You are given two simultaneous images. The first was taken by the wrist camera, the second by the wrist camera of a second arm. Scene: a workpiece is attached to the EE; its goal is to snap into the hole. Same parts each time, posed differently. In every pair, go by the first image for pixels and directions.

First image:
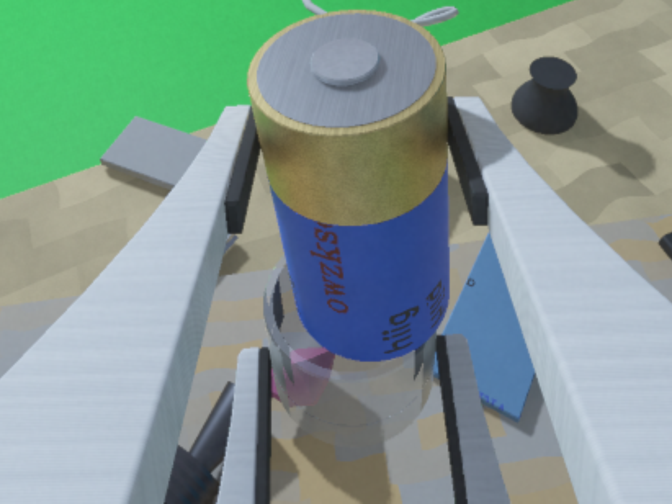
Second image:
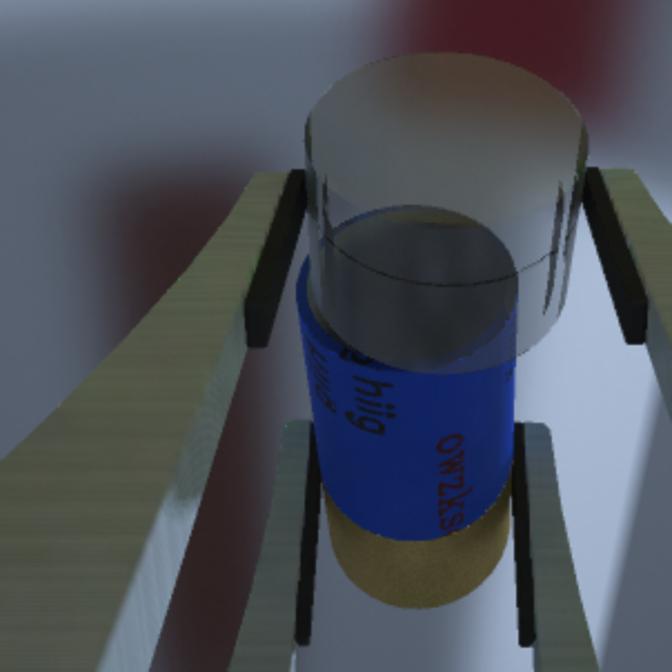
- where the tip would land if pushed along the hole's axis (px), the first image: (371, 294)

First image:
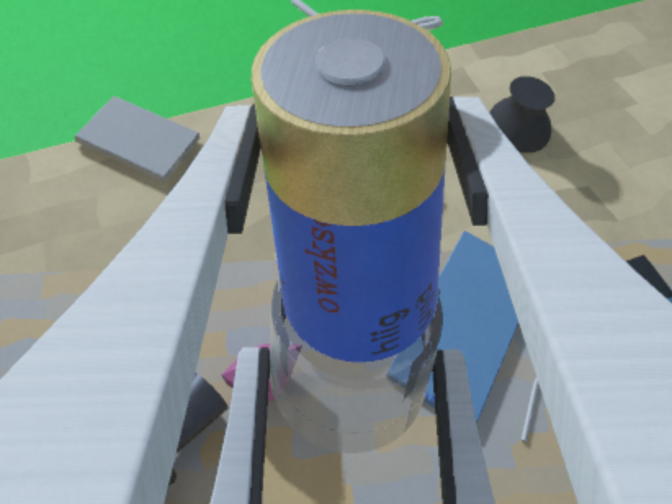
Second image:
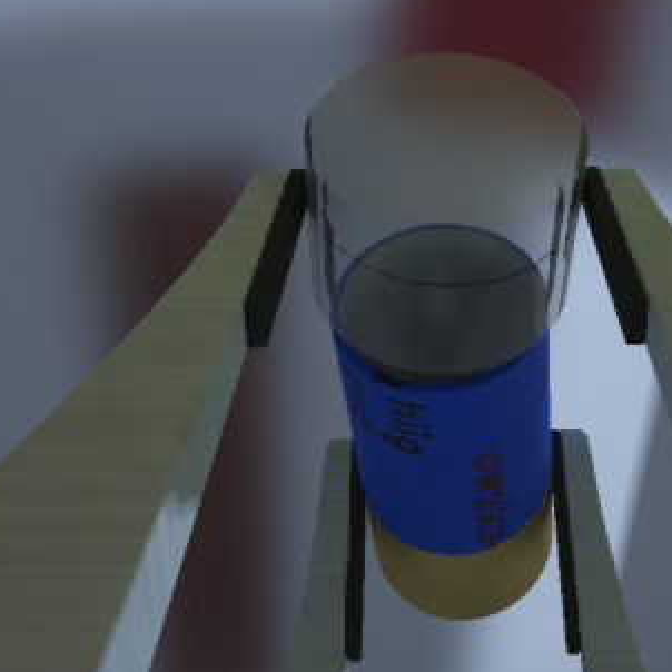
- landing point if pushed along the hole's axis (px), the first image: (357, 305)
